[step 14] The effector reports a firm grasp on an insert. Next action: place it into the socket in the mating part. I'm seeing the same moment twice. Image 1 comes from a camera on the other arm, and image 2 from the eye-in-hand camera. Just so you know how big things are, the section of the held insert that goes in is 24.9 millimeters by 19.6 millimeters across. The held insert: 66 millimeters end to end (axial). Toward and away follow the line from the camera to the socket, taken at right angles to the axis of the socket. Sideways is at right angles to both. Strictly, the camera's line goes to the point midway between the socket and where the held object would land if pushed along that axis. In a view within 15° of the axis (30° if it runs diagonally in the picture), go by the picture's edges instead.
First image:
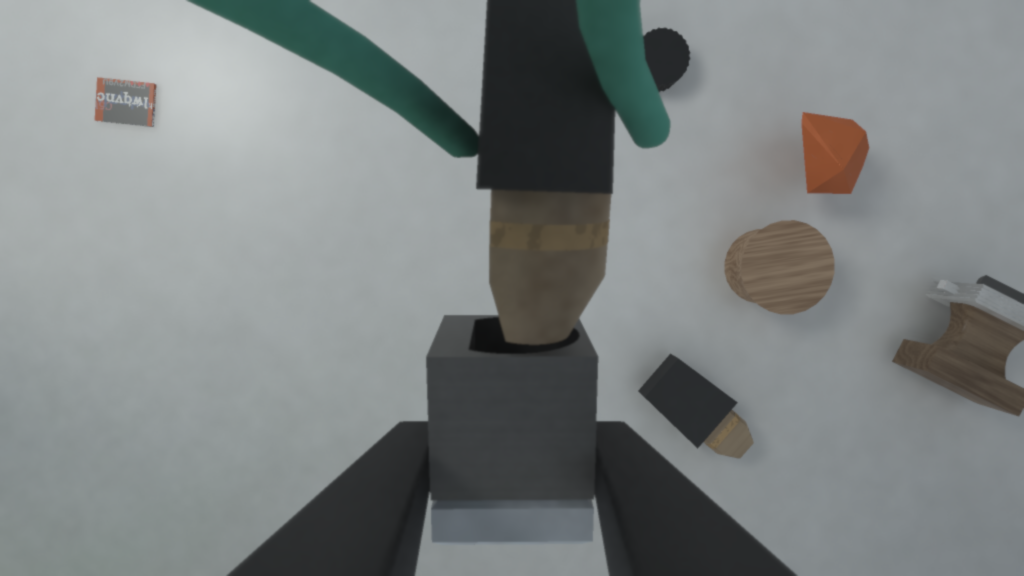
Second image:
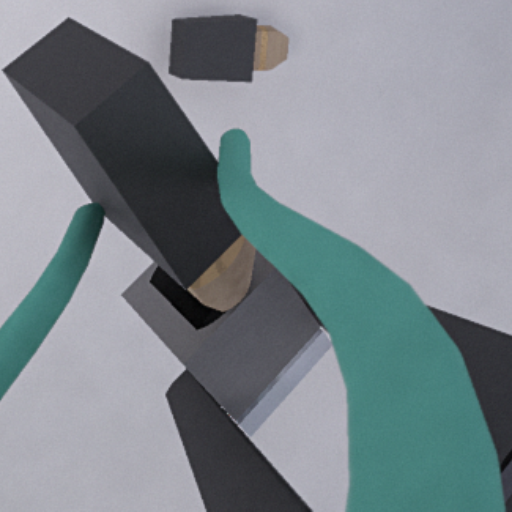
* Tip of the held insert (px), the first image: [528, 331]
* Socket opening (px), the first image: [511, 333]
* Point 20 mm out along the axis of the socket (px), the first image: [511, 227]
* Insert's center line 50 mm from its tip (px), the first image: [542, 19]
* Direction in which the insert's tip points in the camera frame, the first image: [-0.04, 0.97, 0.23]
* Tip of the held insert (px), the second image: [220, 284]
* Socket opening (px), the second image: [196, 280]
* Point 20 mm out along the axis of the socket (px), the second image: [154, 228]
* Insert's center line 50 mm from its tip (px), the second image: [115, 130]
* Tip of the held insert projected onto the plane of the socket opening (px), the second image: [226, 291]
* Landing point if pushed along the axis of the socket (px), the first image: [527, 346]
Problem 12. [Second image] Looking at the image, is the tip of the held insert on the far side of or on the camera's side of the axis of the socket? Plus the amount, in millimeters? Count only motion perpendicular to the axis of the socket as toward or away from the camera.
Camera's side, 8.4 mm
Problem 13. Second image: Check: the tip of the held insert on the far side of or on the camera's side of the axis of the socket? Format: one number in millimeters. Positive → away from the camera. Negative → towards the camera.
-8.4
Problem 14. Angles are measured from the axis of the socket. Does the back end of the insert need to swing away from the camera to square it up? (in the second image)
Yes
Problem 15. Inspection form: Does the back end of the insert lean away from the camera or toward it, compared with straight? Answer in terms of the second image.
The back end leans 2° toward the camera.
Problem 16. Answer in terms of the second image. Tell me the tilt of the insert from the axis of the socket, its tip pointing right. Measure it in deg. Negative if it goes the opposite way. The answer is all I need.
-2
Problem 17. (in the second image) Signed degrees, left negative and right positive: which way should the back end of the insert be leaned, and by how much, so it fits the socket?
-2°
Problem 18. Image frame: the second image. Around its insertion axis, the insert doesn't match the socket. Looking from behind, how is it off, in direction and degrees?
Counter-clockwise by 2°
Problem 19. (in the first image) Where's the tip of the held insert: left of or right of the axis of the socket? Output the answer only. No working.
Right
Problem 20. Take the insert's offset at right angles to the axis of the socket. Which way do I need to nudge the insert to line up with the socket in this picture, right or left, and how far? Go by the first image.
Left, 3.0 mm
